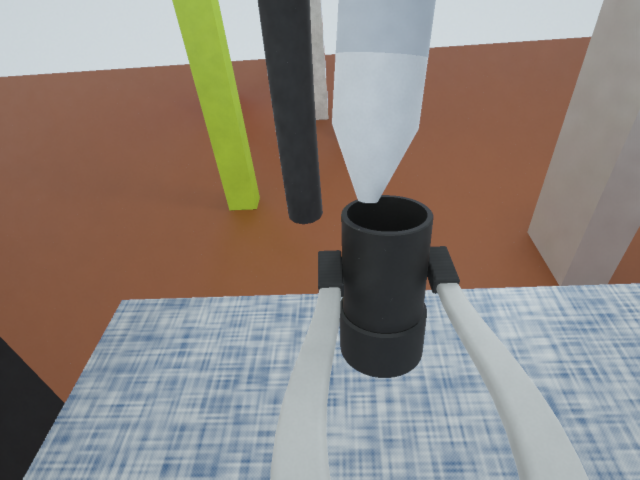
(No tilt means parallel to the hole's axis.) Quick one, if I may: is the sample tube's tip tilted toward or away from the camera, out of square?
Toward
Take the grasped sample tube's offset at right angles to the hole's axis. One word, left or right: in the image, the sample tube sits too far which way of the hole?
left
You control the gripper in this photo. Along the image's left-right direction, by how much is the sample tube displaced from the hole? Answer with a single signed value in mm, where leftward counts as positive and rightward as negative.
+6.4 mm
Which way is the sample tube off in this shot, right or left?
It's off to the left.
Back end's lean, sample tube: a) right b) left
a
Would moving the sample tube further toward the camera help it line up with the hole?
No
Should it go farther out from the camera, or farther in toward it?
Farther out from the camera, 2.1 mm.
